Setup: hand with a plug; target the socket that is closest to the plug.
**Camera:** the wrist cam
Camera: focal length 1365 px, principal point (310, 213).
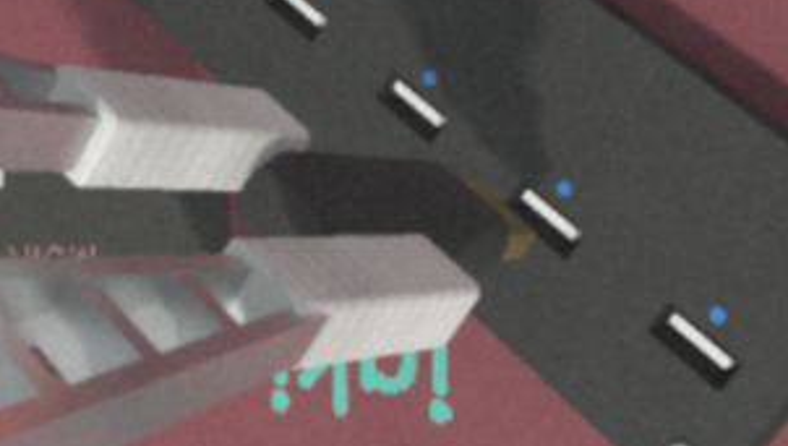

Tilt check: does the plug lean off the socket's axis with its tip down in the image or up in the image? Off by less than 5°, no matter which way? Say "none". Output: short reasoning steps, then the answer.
Tip at (497, 219)
30 mm back along its center line: (376, 219)
If it were straight, that would be at (376, 219)
The difference has a component of 0.0 px up in the image
At about 8.59 px/mm, that's 0.0 / 8.59 = 0.0 mm
Its tail end leans asin(0.0 / 30) = 0° that way
Answer: none
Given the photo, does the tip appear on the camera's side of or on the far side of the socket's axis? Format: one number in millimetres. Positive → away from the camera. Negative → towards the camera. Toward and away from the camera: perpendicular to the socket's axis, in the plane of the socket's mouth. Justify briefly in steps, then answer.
Tip at (497, 219), socket at (543, 219)
Gap along the axis ≈ 14.2 mm
Pushed straight in, it lands at (543, 219)
Its miss has a component of 0.1 px towards the camera
Scale that way ≈ 6.41 px/mm
Offset = 0.1 / 6.41 = 0.0 mm
Answer: 0.0
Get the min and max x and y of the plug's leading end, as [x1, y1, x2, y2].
[457, 178, 538, 260]
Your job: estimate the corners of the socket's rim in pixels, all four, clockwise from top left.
(521, 177), (587, 232), (565, 261), (501, 206)
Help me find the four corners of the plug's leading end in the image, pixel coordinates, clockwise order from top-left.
(474, 178), (538, 233), (519, 260), (457, 205)
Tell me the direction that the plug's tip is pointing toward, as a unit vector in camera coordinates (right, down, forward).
[0.58, 0.00, 0.82]
